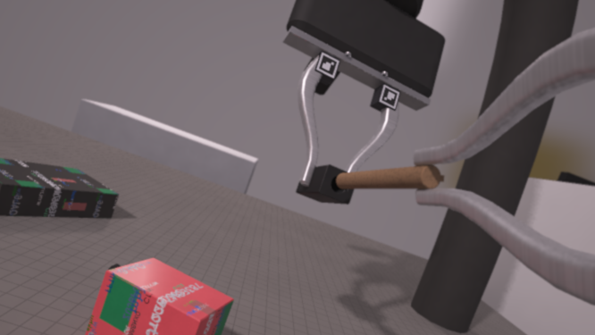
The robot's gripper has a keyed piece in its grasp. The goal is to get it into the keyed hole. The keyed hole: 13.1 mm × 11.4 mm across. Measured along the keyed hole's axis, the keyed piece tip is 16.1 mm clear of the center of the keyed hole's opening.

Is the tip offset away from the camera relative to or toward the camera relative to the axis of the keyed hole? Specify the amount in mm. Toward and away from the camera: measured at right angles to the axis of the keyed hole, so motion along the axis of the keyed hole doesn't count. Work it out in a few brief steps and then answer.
Tip at (343, 181), keyed hole at (338, 184)
Gap along the axis ≈ 16.1 mm
Pushed straight in, it lands at (333, 181)
Its miss has a component of 5.7 px toward the camera
Scale that way ≈ 1.35 px/mm
Offset = 5.7 / 1.35 = 4.2 mm
Answer: 4.2 mm toward
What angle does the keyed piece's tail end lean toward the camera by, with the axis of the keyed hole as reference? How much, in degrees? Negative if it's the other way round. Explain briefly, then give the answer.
If it were straight, the keyed piece would be seen about 26° from end-on
It's seen about 26° from end-on
Its tail end leans 26 - 26 = 0°
Answer: 0
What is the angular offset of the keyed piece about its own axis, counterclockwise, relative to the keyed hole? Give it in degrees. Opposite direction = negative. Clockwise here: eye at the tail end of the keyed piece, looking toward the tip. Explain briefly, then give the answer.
Across its tip, its midline runs from (342, 189) to (344, 173)
Matched to the keyed hole, that would run from (340, 188) to (345, 173)
So it's rolled about 15° counterclockwise
Answer: +15
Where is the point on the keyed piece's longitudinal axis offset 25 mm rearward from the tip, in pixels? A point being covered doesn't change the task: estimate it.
(362, 180)
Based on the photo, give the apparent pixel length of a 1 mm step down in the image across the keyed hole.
1.5
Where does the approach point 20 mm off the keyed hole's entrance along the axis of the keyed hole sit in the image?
(352, 183)
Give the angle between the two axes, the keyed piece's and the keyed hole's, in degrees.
1
